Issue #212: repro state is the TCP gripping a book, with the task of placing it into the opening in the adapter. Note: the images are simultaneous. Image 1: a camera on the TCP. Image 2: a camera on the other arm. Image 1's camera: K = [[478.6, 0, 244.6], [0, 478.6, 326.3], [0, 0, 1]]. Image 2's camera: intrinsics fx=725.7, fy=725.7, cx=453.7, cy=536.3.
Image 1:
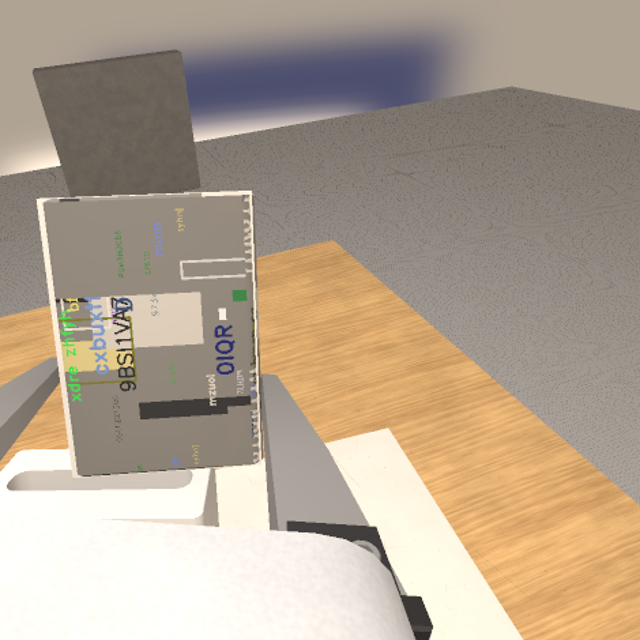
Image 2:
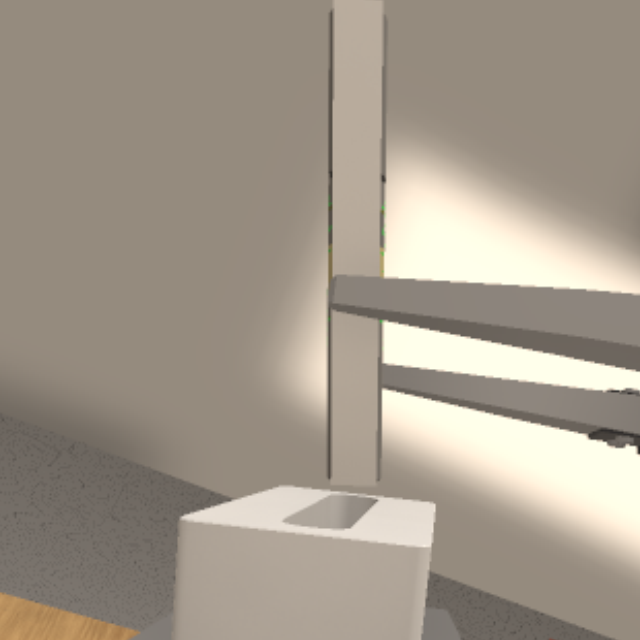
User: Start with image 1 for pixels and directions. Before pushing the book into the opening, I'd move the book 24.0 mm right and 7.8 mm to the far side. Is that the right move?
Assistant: Not yet. That move goes the wrong way. Tilt the book's rear end 5° to the near side, pivoting on its leading end. Turn it 6° clockwise, as seen from its rear end. Move the book 24.0 mm left and 7.8 mm to the far side. Then guide it straight in.

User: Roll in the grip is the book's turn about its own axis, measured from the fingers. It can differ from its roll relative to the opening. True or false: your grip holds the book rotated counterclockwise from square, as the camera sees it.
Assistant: True

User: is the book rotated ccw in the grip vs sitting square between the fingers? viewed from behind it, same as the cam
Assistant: yes

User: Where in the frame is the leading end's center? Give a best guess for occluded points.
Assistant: [170, 464]

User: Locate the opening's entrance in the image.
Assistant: [100, 479]

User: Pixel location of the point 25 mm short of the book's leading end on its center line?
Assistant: [165, 395]

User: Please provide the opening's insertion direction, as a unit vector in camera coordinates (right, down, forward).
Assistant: [0.04, 0.95, 0.30]

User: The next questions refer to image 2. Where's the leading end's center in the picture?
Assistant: [355, 476]

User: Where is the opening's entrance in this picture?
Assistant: [339, 508]

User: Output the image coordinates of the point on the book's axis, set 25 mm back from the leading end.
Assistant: [356, 370]

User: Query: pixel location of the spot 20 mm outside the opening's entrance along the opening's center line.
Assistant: [348, 411]

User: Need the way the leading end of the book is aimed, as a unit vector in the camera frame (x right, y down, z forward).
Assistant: [-0.03, 0.99, 0.14]

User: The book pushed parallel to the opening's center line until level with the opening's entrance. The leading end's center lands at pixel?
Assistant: [353, 498]

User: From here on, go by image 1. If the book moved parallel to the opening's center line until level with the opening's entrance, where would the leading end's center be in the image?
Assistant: [172, 477]

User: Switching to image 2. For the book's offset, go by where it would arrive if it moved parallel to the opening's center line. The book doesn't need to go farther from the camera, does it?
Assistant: No, it doesn't.

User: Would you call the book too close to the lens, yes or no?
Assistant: No

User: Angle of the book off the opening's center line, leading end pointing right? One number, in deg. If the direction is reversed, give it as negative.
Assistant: 5

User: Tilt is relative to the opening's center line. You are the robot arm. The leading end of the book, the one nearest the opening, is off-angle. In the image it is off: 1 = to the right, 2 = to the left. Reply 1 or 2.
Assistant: 1
